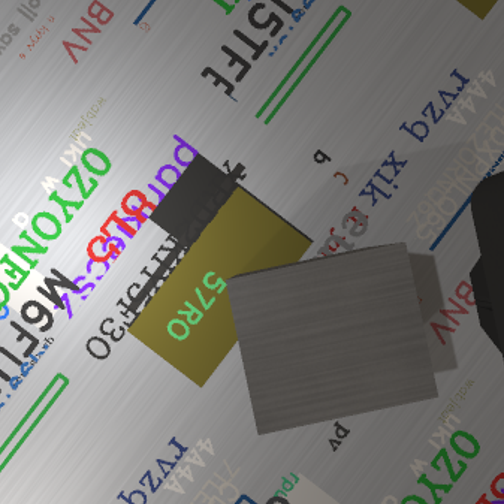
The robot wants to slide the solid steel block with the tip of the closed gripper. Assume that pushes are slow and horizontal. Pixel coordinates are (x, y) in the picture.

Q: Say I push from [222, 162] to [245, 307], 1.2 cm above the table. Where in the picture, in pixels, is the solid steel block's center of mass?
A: [320, 325]

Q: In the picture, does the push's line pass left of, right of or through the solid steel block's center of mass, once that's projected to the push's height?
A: Left of it

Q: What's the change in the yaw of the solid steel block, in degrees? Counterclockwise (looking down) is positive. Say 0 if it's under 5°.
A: 47
